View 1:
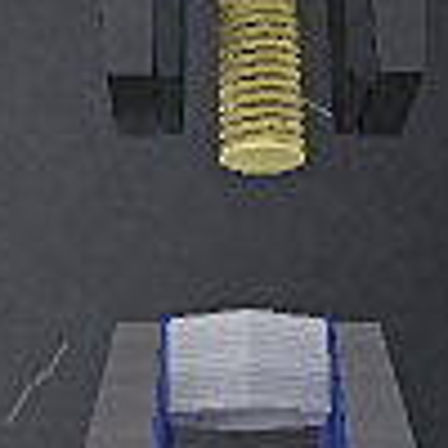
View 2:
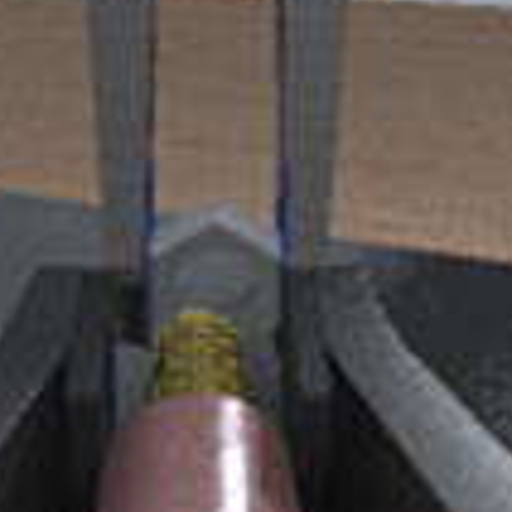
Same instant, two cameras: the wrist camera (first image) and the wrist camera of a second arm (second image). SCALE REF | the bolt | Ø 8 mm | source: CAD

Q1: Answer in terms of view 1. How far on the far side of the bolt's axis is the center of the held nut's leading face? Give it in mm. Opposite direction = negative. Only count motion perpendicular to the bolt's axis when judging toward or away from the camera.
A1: 0

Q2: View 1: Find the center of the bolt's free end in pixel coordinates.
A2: (262, 160)

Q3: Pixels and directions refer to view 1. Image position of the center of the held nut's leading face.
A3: (247, 327)

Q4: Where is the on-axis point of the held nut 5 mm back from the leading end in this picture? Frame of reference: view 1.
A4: (247, 393)

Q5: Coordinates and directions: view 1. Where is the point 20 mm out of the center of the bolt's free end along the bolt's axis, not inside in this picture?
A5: (268, 406)

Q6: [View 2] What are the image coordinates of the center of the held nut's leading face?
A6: (215, 291)

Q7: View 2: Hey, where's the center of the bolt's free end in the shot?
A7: (198, 349)

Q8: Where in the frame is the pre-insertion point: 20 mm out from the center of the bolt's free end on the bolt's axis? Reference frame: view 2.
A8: (198, 269)

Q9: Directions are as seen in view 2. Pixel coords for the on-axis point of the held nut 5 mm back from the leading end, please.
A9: (214, 272)

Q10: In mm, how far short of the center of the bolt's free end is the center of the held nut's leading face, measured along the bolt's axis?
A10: 14 mm

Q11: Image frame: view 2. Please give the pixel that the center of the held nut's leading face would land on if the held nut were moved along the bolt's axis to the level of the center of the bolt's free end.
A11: (216, 349)

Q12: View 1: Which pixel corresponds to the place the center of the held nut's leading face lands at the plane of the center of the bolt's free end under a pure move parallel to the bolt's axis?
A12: (244, 160)
